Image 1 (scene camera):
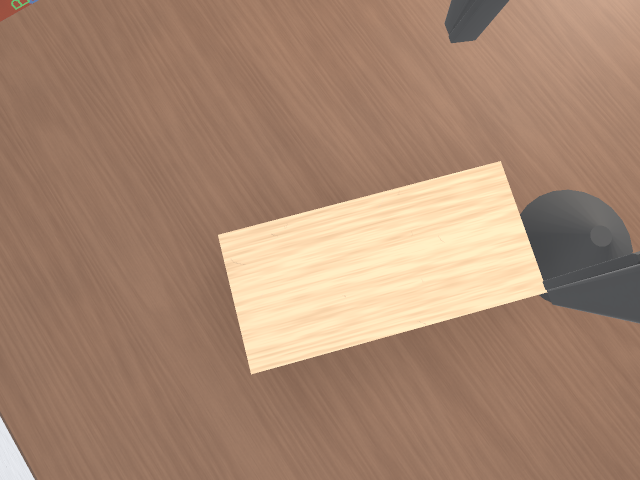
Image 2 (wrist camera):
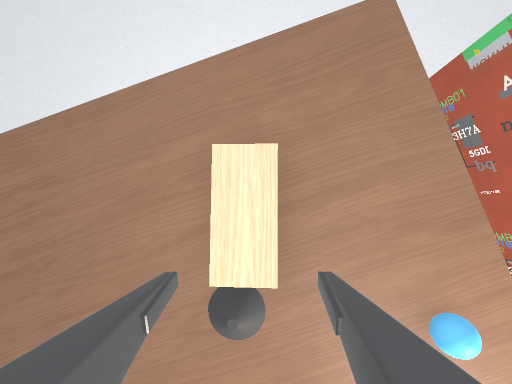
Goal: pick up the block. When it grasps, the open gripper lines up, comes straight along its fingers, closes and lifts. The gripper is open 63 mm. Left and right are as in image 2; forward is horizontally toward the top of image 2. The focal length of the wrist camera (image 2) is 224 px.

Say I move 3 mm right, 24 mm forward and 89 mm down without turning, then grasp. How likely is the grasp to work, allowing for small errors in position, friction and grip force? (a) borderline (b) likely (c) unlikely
c

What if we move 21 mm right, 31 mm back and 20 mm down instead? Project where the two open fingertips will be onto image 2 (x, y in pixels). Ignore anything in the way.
[231, 327] and [352, 328]

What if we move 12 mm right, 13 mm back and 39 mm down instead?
[221, 280] and [323, 279]

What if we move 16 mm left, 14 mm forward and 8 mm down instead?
[153, 244] and [279, 243]
